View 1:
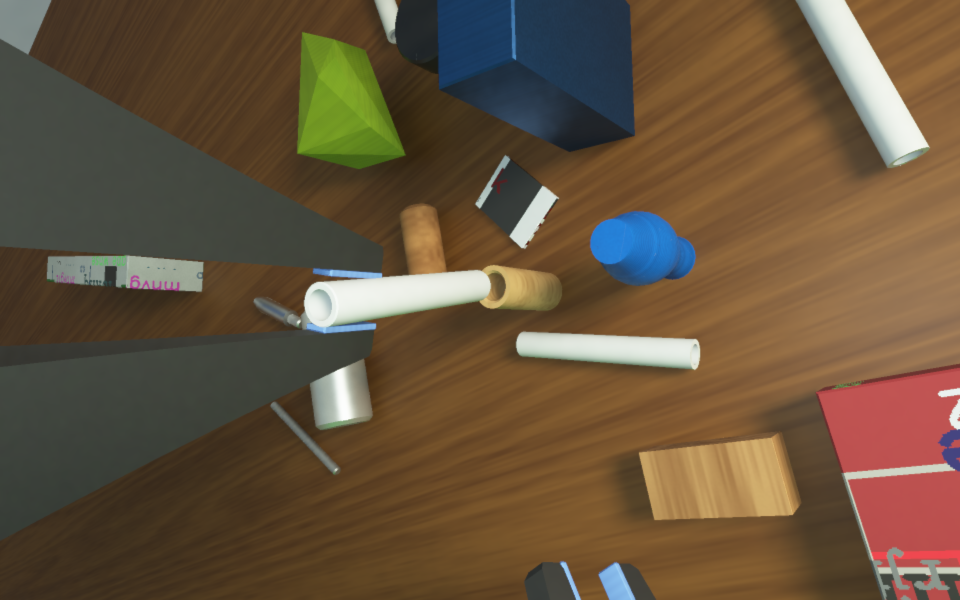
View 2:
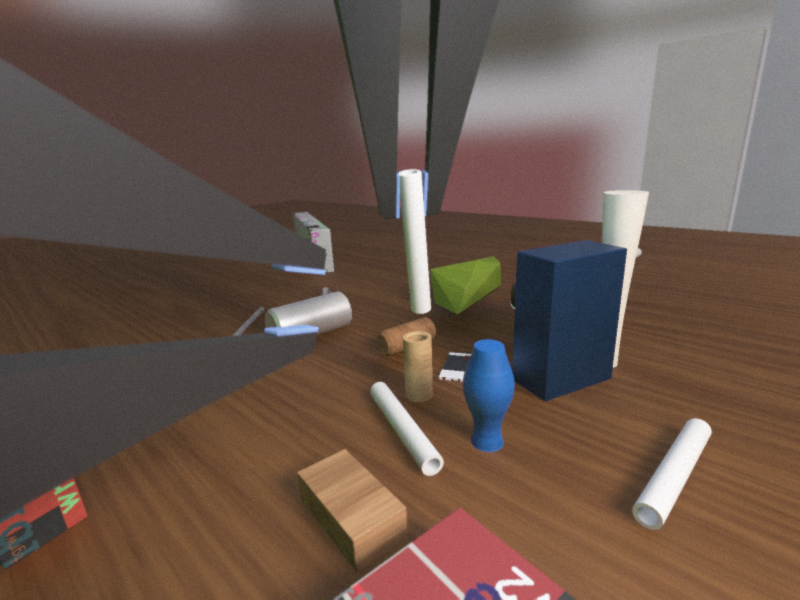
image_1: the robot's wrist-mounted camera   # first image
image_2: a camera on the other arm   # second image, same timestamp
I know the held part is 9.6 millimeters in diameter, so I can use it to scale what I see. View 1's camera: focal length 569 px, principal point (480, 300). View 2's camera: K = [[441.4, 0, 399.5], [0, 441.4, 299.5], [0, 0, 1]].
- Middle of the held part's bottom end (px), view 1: (476, 285)
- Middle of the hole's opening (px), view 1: (492, 286)
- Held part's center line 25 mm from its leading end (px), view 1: (430, 291)
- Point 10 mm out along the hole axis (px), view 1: (473, 285)
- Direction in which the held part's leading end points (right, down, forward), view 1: [0.49, -0.08, 0.87]
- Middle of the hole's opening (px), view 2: (417, 336)
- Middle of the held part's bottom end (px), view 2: (421, 308)
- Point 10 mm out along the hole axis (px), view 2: (416, 318)
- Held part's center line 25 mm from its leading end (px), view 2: (417, 261)
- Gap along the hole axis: 18 mm
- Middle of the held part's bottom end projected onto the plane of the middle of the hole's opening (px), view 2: (422, 342)
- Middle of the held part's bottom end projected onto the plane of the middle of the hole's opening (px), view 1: (511, 288)
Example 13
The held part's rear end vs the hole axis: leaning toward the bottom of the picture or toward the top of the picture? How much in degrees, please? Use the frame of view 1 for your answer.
Down, 6.0°
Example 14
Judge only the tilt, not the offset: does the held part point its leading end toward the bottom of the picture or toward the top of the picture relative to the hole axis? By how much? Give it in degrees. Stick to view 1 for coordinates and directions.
Up, 6.0°
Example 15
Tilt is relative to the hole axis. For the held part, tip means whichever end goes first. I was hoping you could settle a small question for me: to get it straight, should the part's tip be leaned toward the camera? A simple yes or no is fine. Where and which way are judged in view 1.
Yes
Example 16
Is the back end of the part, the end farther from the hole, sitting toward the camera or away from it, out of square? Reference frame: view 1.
Toward the camera
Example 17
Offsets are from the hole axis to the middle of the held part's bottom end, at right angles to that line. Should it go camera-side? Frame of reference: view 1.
No.
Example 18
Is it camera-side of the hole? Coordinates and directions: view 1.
Yes.
